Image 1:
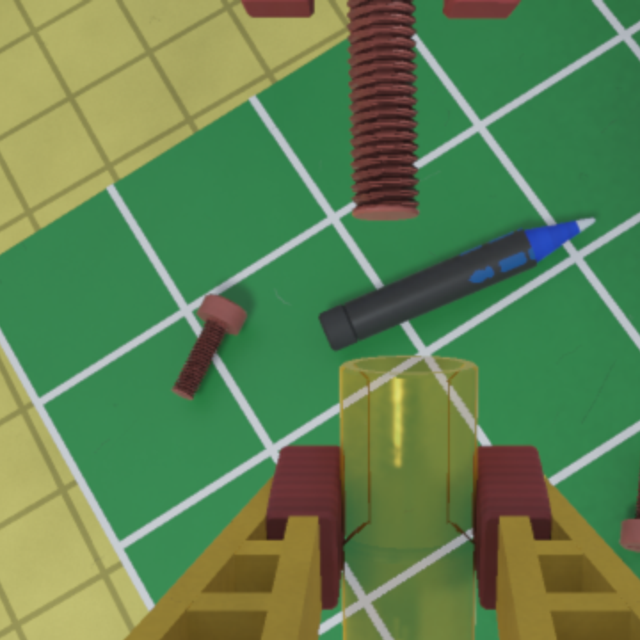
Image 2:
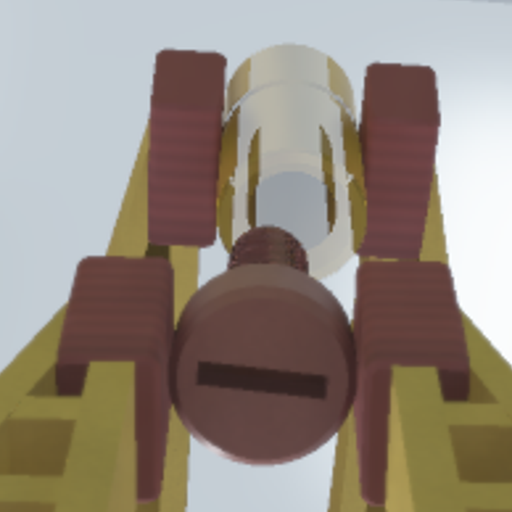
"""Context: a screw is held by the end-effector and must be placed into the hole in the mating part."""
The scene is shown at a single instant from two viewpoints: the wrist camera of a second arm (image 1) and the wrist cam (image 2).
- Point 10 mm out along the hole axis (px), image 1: (408, 276)
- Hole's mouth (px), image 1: (408, 364)
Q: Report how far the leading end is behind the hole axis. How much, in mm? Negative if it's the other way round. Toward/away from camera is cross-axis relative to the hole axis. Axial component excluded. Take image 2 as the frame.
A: -2.7
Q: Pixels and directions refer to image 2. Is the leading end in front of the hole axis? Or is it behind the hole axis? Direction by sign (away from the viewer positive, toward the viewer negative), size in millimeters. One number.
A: -2.7
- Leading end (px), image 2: (268, 263)
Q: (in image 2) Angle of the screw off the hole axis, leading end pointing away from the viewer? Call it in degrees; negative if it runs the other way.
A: 9.5
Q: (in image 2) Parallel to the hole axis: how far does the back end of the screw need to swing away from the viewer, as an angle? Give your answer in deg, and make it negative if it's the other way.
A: 9.5
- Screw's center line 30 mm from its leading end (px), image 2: (263, 364)
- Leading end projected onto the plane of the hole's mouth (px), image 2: (268, 195)
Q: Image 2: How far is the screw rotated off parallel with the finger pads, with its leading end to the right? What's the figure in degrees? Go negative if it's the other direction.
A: 0.6
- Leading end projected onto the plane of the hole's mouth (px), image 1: (386, 361)
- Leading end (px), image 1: (385, 216)
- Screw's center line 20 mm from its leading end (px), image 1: (382, 37)
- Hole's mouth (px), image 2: (291, 219)
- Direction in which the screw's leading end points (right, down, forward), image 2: [0.01, -0.27, 0.96]
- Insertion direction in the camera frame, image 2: [0.00, -0.42, 0.91]
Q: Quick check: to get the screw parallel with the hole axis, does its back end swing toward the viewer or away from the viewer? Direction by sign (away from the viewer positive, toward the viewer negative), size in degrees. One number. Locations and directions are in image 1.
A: -9.5
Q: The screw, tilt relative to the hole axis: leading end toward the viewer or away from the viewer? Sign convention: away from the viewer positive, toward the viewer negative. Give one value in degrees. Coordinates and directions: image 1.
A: -9.5
